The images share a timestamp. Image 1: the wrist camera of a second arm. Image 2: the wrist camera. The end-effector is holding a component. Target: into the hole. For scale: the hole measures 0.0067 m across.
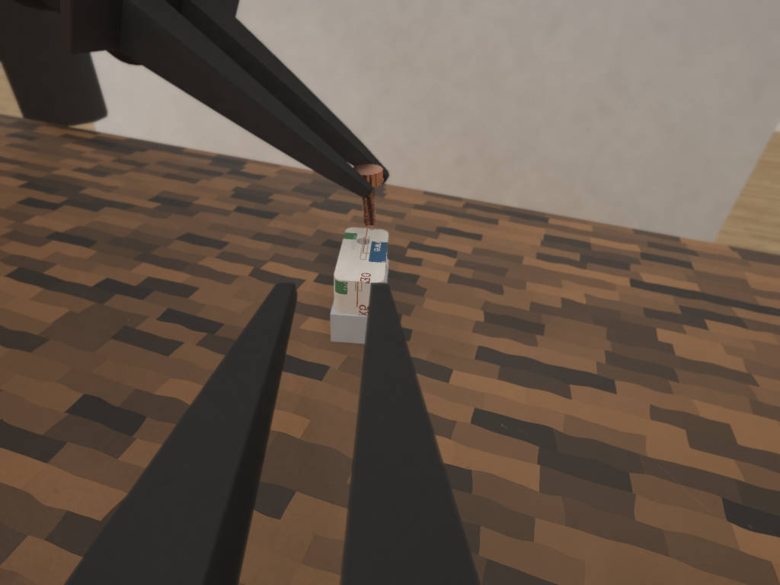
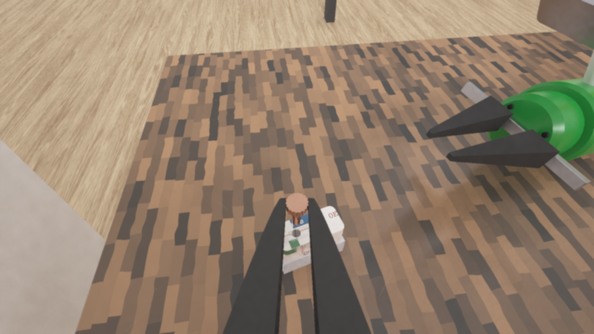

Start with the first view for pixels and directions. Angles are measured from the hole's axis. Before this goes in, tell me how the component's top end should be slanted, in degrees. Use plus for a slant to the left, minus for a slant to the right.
-5°

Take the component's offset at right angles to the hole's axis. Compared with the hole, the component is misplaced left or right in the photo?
Right

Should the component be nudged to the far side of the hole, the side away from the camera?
Yes

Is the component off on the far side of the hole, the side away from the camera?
No

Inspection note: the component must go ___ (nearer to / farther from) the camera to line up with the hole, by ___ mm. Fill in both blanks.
Farther from, 1.4 mm
